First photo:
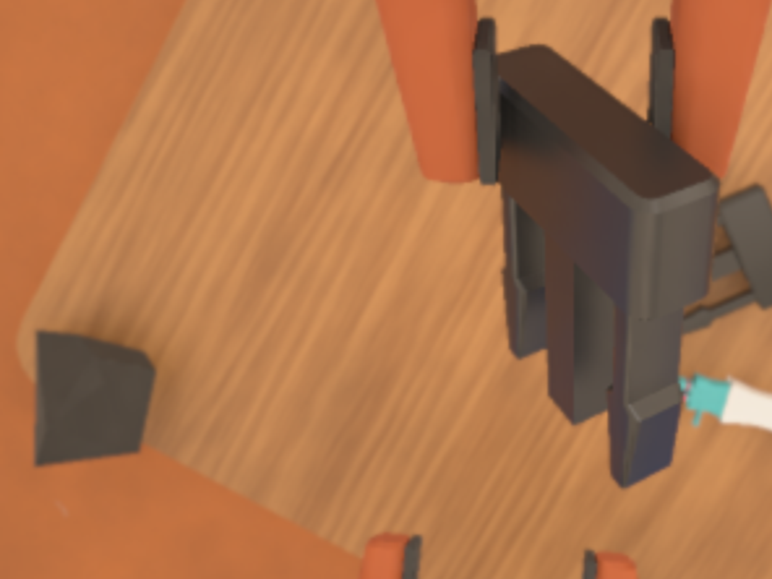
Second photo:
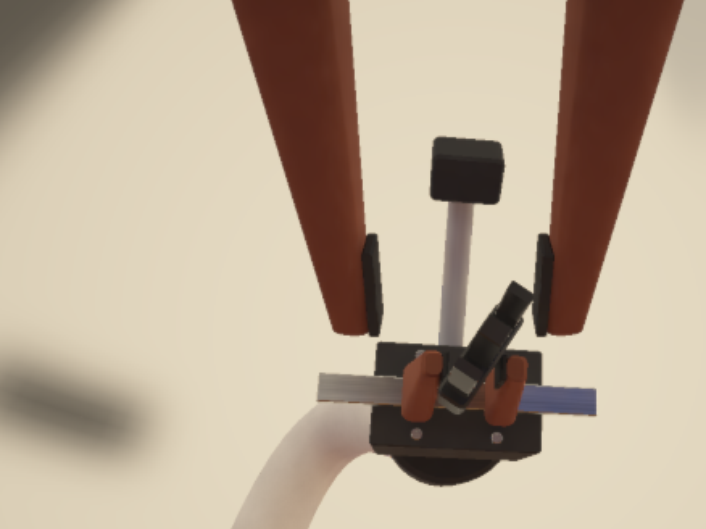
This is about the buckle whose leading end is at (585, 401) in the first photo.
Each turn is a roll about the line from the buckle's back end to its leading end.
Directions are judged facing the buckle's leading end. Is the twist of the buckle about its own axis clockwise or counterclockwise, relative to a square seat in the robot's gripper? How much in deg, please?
clockwise, 31 deg
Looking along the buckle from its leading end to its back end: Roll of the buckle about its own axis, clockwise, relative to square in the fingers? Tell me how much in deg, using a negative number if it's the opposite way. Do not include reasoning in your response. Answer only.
31
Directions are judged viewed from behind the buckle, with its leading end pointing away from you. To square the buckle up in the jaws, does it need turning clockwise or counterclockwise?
clockwise
